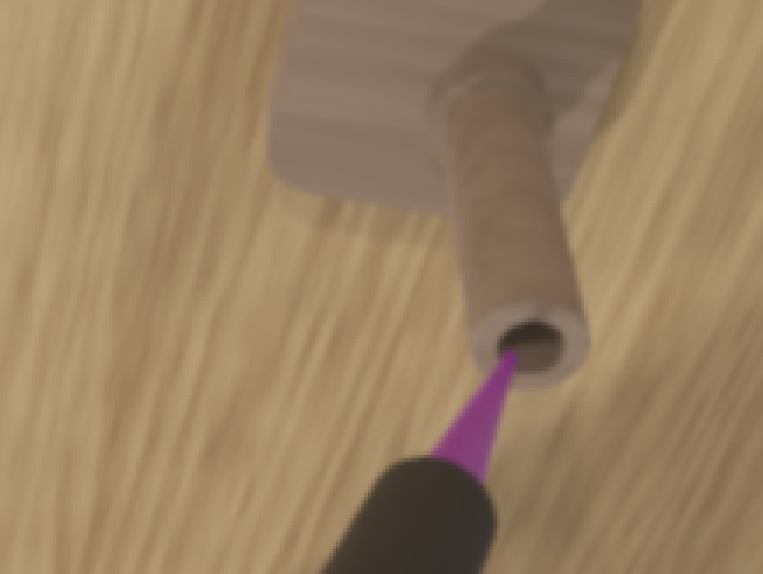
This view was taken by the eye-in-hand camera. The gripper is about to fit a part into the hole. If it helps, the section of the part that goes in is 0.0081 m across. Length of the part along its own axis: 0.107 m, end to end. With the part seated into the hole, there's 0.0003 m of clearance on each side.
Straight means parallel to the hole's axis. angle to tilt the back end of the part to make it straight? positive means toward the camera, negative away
-24°
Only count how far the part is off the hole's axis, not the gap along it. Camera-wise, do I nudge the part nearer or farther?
farther
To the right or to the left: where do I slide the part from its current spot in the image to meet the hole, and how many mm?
To the right, 2.6 mm
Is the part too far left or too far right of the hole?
left
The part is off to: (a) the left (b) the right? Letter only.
a
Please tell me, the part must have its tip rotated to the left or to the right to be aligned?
To the left.
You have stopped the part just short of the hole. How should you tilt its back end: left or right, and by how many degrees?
Right, 12°
